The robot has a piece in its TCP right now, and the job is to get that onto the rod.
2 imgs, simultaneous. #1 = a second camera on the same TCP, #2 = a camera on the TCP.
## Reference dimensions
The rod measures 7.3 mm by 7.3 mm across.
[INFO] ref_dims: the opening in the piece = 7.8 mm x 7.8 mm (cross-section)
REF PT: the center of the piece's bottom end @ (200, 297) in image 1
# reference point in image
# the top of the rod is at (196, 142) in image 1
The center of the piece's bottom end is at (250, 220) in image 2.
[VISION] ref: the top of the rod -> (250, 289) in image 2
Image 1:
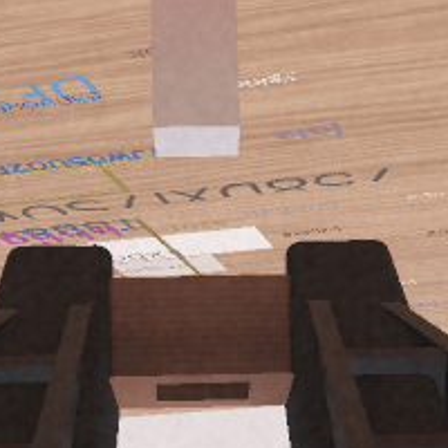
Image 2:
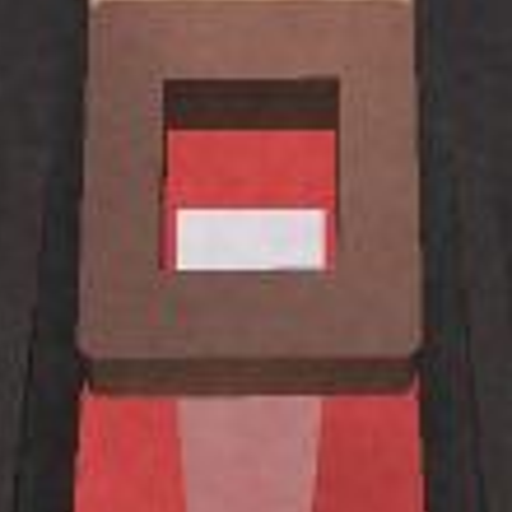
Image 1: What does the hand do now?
It's lined up and straight, so slide it straight on.
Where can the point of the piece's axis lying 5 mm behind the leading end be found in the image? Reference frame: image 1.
(201, 355)
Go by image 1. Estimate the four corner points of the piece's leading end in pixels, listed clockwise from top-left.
(107, 276), (291, 273), (282, 316), (118, 319)
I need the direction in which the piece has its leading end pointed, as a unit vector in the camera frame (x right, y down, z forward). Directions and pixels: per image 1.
[-0.03, -0.98, 0.18]
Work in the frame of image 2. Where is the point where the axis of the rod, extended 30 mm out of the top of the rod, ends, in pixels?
(251, 114)
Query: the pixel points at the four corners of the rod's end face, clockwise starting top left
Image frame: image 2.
(178, 210), (323, 209), (324, 370), (174, 371)
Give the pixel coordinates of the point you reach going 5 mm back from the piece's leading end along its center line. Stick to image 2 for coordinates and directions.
(250, 191)
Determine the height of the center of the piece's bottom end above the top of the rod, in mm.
13.9 mm
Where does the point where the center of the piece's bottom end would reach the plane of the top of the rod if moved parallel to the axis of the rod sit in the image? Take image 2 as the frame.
(250, 293)
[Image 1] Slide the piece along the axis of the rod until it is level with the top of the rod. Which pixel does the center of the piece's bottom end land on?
(196, 141)
